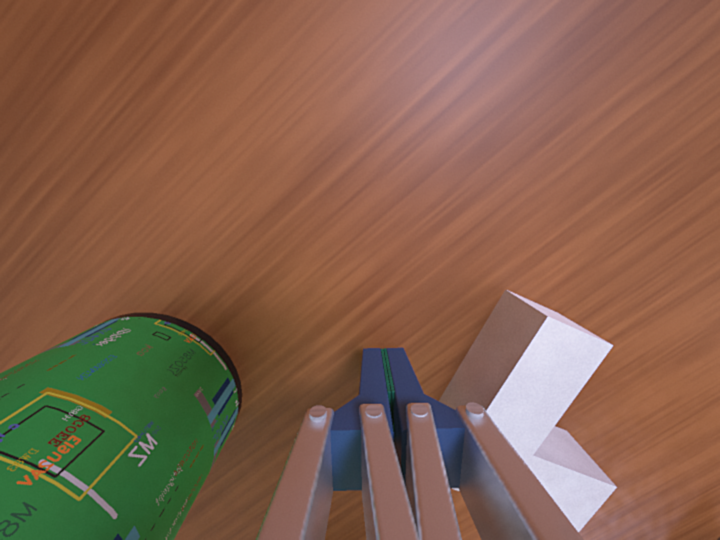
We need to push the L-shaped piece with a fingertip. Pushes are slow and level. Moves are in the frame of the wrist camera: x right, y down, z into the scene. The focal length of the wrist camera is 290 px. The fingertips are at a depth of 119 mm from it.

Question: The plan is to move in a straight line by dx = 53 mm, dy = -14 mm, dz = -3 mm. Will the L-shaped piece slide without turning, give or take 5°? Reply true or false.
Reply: false
